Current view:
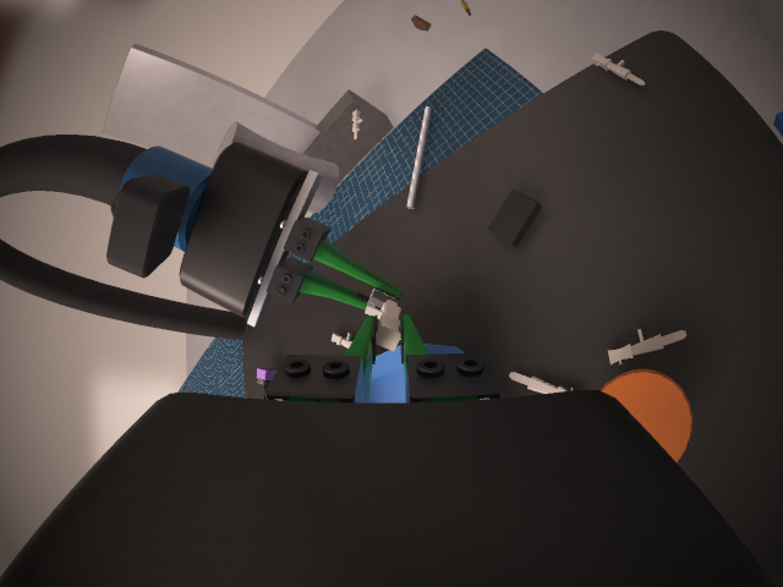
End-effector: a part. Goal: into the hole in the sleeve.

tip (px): (392, 300)
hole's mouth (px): (379, 309)
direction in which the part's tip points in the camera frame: [0.04, -0.25, 0.97]
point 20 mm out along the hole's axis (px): (376, 321)
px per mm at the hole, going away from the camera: 1.8
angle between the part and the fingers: 2 degrees
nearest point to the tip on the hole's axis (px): (378, 315)
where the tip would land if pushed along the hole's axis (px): (392, 295)
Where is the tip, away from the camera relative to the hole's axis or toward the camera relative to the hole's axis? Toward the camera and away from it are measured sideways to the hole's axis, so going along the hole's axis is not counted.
toward
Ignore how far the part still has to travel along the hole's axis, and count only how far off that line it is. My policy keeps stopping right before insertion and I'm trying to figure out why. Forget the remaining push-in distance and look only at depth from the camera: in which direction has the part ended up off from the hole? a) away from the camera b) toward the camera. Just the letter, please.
b
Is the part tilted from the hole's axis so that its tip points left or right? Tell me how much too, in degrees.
0 degrees
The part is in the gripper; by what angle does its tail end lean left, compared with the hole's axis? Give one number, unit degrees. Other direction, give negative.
0
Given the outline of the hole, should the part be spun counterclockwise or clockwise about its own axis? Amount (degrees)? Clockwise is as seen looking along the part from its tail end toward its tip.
Unclear from this view: probably between 16 degrees clockwise and 15 degrees counterclockwise. A closer look or another angle would help.
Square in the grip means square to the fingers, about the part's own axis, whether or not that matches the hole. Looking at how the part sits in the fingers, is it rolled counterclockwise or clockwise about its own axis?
clockwise
